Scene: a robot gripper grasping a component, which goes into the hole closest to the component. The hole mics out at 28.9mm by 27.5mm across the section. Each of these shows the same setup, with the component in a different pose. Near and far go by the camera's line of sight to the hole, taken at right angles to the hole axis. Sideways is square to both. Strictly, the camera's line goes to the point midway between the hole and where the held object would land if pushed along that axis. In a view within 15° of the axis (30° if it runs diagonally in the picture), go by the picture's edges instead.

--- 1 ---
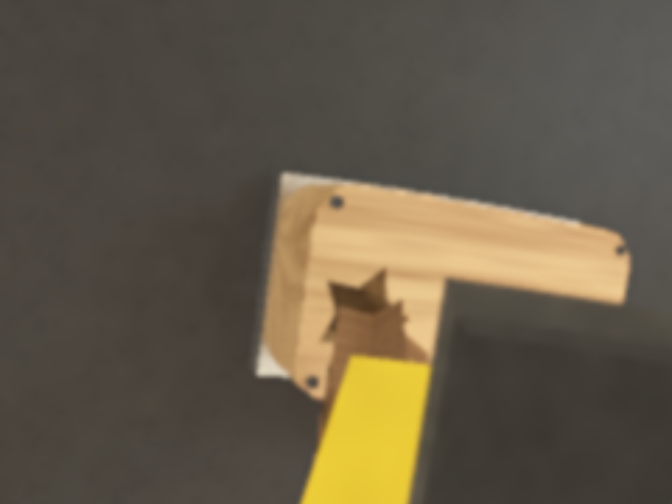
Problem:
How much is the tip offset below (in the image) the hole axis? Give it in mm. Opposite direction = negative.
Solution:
+5.0
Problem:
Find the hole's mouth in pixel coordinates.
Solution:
(363, 315)

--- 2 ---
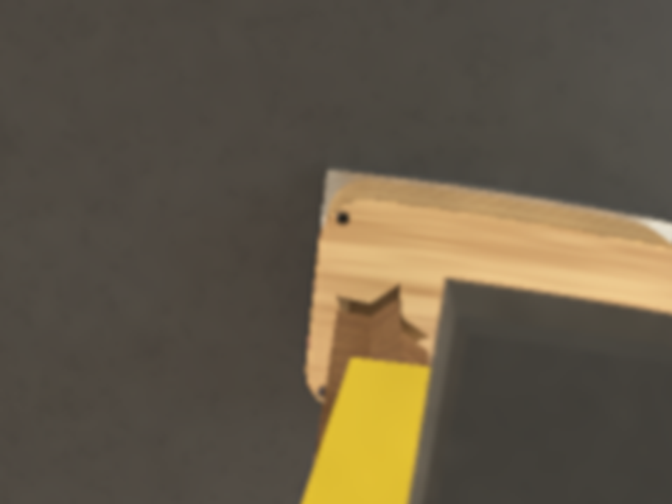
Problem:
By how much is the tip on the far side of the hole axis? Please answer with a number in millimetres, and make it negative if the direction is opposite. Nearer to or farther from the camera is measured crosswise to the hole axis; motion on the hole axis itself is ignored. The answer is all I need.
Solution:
0.0
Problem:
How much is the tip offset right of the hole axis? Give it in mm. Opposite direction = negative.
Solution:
0.0
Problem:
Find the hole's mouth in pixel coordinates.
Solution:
(376, 330)

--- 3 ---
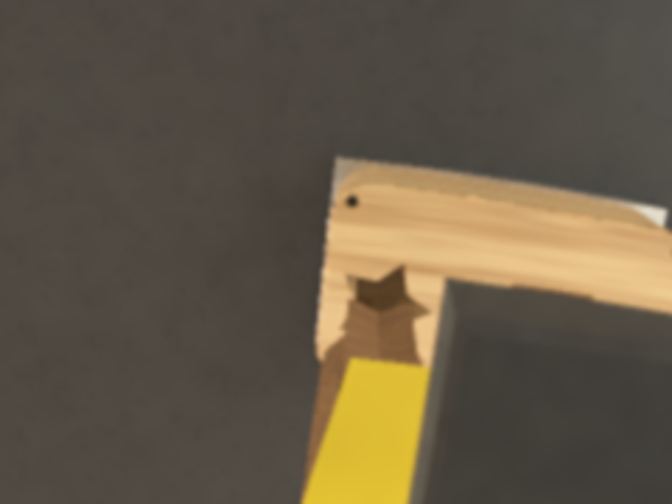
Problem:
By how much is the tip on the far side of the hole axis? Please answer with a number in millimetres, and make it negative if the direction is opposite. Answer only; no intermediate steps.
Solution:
+0.4
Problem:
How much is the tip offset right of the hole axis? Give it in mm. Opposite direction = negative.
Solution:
-2.1
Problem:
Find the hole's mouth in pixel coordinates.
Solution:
(382, 306)

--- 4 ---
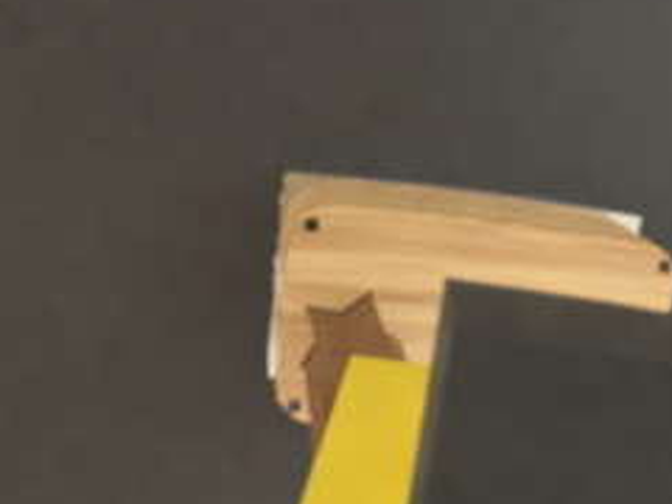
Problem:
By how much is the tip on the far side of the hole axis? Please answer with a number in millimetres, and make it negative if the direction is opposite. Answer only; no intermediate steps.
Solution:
-0.1
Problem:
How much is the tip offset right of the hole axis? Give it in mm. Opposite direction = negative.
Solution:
+0.4
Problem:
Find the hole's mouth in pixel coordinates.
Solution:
(347, 340)

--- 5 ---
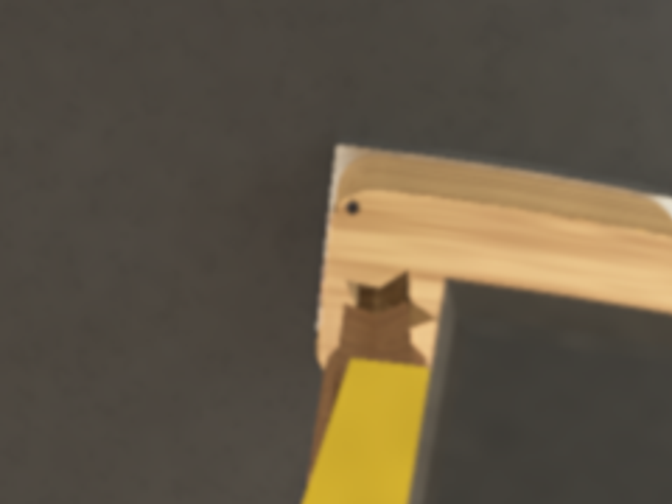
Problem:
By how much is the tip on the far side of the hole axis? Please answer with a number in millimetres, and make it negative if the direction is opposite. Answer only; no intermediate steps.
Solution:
-0.2
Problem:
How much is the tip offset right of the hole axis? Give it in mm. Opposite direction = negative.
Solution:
-2.3
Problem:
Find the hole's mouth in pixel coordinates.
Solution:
(385, 312)

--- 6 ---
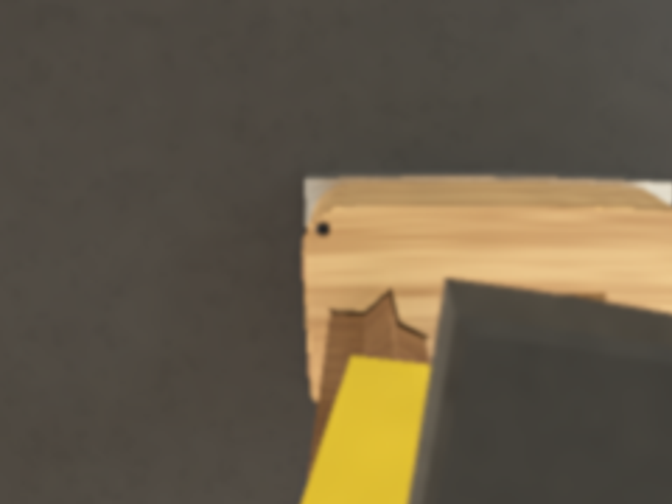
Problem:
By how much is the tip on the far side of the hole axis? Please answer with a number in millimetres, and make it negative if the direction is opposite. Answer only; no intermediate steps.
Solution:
+0.1
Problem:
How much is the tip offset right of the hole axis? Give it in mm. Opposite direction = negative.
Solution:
-0.4
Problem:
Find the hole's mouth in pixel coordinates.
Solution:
(374, 338)

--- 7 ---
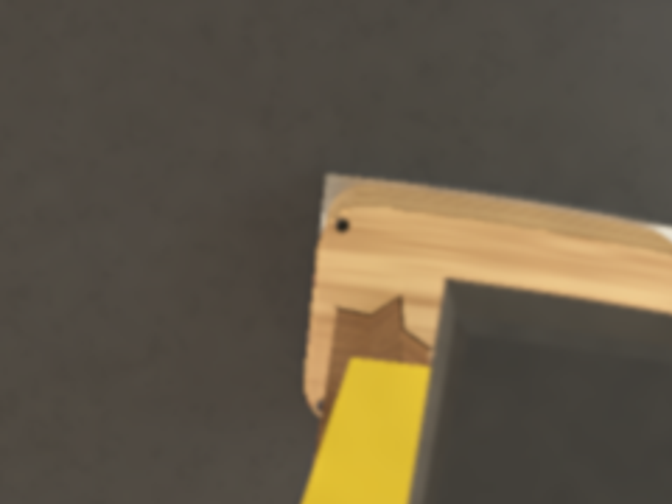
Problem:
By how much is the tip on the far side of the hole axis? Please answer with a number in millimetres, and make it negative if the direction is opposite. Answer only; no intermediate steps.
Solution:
+0.2
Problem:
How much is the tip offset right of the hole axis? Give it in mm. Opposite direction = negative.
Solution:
-0.3
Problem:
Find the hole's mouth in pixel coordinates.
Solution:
(377, 342)

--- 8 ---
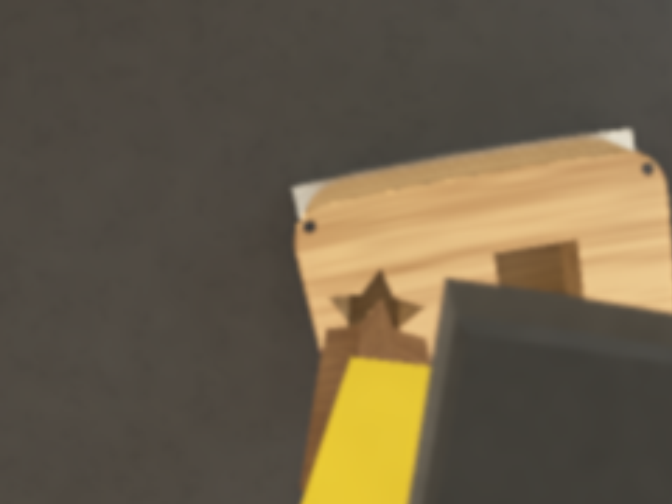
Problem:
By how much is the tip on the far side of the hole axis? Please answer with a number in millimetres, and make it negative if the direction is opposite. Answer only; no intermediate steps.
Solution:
+0.2
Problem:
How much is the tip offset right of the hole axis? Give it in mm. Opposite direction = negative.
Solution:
0.0
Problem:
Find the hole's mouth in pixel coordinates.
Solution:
(375, 316)
